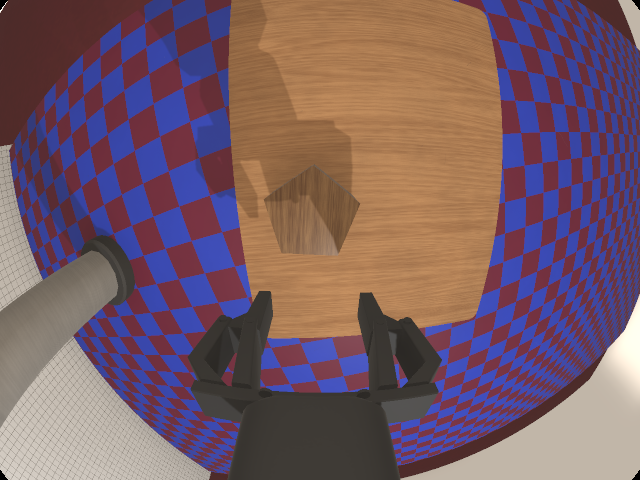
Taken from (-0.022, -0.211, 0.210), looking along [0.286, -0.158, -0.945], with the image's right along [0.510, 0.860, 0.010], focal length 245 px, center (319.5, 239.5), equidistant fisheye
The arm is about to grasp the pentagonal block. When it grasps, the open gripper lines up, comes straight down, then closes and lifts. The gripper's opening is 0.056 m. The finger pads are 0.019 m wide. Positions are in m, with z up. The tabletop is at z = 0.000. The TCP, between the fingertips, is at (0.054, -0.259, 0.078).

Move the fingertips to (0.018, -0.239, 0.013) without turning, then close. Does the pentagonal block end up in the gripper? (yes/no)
no
